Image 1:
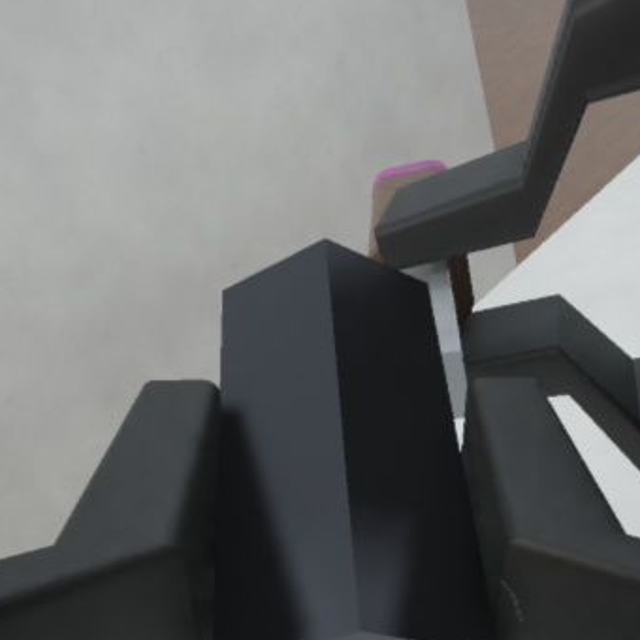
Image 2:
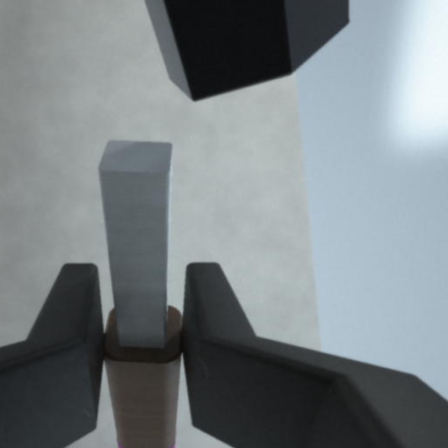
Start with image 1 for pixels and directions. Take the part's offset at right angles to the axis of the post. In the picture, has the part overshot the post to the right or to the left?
It has overshot to the left.
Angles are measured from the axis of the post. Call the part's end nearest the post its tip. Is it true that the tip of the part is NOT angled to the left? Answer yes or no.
no
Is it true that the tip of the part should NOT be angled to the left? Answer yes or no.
yes
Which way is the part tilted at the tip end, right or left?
Left
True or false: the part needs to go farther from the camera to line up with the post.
True
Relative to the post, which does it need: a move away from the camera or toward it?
away
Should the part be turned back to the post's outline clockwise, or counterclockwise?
counterclockwise
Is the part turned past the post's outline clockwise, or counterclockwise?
clockwise
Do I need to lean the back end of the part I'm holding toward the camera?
Yes.
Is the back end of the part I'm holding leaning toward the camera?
No.
